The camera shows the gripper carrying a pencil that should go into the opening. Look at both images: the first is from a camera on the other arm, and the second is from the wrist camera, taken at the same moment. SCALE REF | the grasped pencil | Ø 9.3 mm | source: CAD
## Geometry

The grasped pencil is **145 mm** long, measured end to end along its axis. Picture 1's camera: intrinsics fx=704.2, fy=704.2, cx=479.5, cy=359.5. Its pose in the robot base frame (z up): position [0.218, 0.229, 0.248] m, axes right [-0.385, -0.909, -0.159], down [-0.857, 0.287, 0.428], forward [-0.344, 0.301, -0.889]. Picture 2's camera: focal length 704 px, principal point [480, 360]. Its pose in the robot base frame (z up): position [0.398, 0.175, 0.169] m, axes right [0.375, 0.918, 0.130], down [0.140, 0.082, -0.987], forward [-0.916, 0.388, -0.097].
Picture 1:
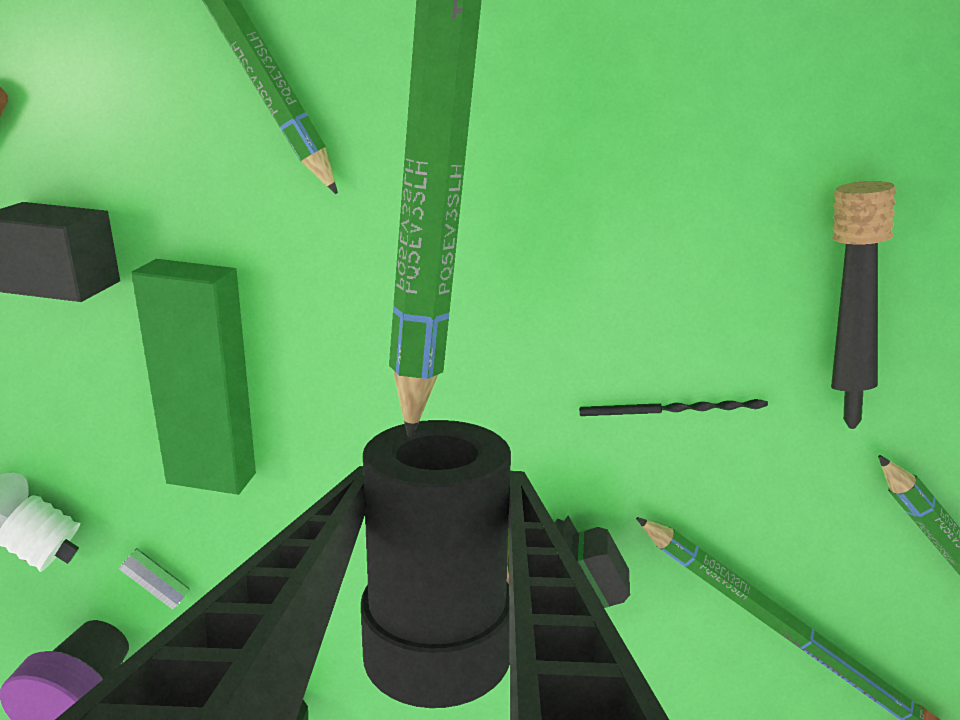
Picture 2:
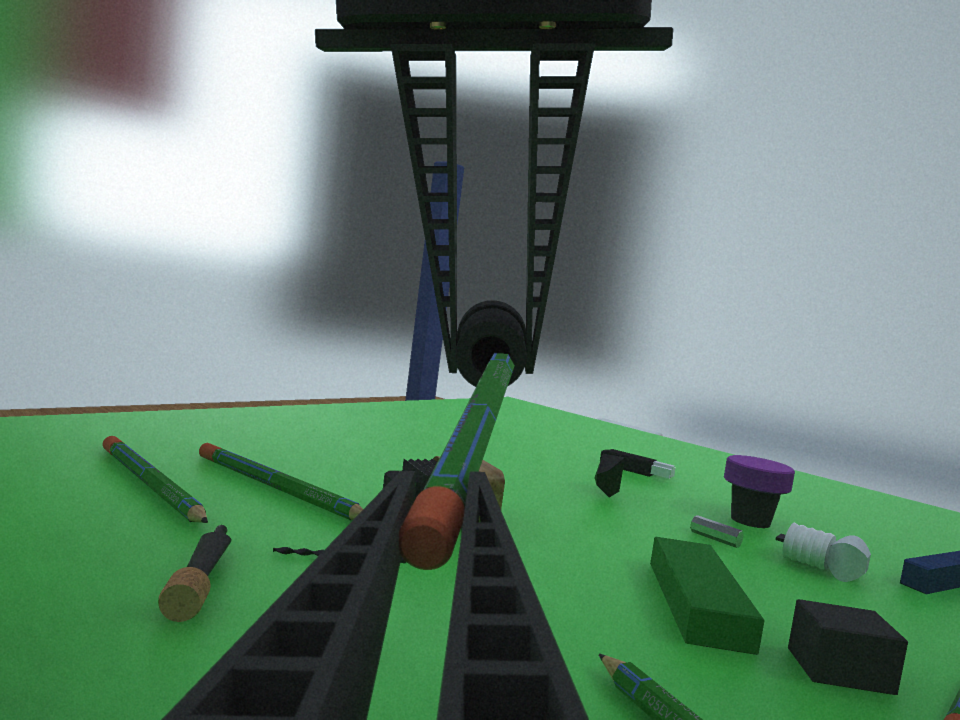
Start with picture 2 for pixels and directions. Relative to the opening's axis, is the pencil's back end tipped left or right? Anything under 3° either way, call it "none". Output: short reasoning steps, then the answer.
Leading end at [504, 357]
50 mm back along its center line: [488, 393]
If it were straight, that would be at [505, 394]
The difference has a component of 16.5 px left
At about 3.45 px/mm, that's 16.5 / 3.45 = 4.8 mm
Its back end leans asin(4.8 / 50) = 6° that way, so its leading end points right
Final answer: left
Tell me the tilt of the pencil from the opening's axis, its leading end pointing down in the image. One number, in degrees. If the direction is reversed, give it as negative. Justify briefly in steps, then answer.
Leading end at [504, 357]
50 mm back along its center line: [488, 393]
If it were straight, that would be at [505, 394]
The difference has a component of 0.5 px up in the image
At about 3.33 px/mm, that's 0.5 / 3.33 = 0.2 mm
Its back end leans asin(0.2 / 50) = 0° that way
Final answer: 0
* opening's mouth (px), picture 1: [437, 448]
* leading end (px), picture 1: [410, 436]
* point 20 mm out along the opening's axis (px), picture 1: [436, 340]
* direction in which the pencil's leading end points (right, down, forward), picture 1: [-0.11, 0.94, 0.33]
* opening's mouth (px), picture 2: [490, 356]
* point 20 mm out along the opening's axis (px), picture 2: [490, 368]
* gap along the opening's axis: 2.2 mm
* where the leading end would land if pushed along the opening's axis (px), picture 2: [504, 356]
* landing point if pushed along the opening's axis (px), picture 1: [410, 447]
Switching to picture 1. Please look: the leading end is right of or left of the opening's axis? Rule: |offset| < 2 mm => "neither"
left
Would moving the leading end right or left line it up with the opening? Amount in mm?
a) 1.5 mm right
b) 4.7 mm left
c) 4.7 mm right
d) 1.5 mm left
c
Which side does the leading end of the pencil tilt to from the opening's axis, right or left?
left
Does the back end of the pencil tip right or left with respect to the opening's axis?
right
